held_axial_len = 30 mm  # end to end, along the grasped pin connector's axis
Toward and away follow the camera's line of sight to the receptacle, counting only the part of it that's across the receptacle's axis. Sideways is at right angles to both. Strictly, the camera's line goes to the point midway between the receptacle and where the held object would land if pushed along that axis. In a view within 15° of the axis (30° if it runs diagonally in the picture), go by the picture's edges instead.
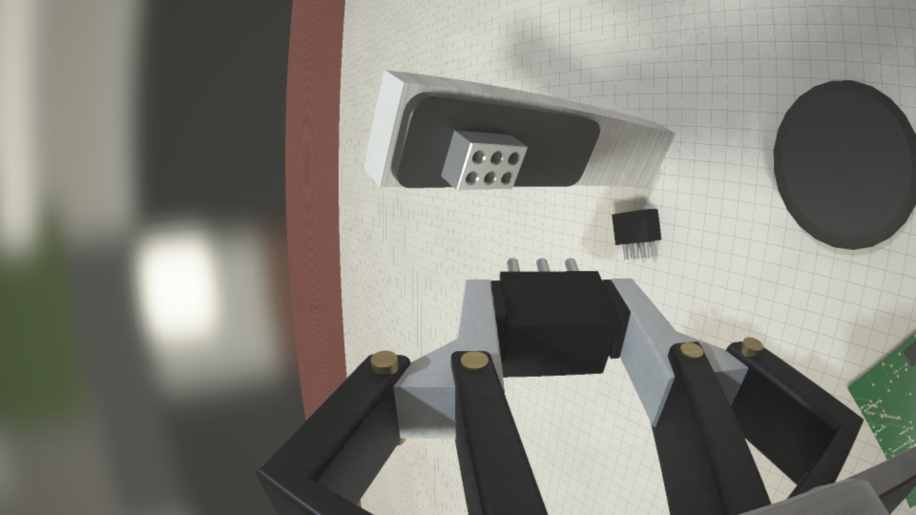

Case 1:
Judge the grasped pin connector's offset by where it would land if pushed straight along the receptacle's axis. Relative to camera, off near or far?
Near

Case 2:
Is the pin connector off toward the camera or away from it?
toward

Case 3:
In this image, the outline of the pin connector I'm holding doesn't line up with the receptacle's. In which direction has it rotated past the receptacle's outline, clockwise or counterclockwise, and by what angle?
Counterclockwise, 16°.

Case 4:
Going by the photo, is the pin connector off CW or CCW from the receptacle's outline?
It's off 16° CCW.

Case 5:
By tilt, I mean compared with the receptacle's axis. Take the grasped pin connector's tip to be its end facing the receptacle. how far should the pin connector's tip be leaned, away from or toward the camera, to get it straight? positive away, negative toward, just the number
-28°

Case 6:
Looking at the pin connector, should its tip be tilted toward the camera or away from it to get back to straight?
toward

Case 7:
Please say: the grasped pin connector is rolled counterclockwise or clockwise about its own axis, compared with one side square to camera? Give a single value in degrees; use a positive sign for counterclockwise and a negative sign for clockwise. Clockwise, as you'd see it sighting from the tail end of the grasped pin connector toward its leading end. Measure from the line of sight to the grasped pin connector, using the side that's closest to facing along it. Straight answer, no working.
-18

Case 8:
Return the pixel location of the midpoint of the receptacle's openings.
(493, 168)

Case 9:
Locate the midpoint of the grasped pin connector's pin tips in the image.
(540, 274)

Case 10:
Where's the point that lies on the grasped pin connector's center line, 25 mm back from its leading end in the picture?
(555, 337)

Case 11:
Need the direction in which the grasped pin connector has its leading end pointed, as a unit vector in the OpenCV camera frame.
[0.00, -0.56, 0.83]

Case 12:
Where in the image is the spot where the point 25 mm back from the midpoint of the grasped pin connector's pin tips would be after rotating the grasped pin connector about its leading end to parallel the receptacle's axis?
(600, 335)

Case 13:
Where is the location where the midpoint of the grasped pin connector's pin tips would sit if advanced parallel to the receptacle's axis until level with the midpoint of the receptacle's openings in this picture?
(455, 192)

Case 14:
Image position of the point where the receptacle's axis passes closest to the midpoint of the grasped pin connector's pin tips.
(583, 242)
